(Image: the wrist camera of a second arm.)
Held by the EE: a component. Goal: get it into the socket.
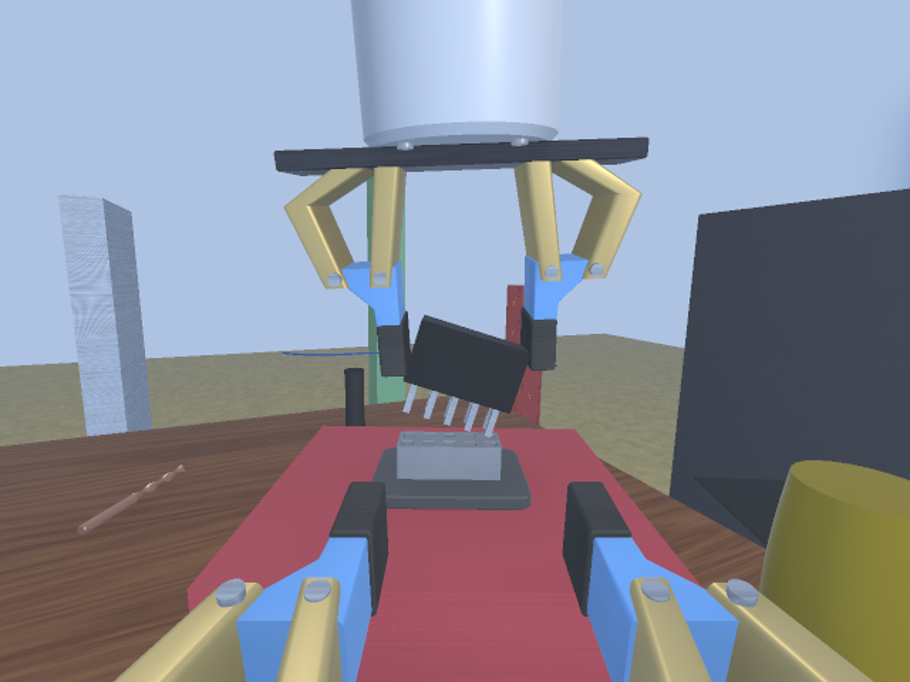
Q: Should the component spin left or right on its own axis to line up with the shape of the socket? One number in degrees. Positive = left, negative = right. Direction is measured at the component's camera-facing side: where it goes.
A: 0.0
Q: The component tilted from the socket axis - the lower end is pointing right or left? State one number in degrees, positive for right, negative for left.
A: -16.6
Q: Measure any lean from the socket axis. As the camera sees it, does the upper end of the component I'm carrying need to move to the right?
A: No
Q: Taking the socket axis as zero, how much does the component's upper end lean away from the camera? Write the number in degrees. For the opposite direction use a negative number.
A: -0.4
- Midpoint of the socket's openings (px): [449, 439]
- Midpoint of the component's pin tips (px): [446, 419]
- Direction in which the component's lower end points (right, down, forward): [-0.30, 0.94, 0.15]
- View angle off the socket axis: 68.0°
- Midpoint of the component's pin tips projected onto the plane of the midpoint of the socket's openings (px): [446, 439]
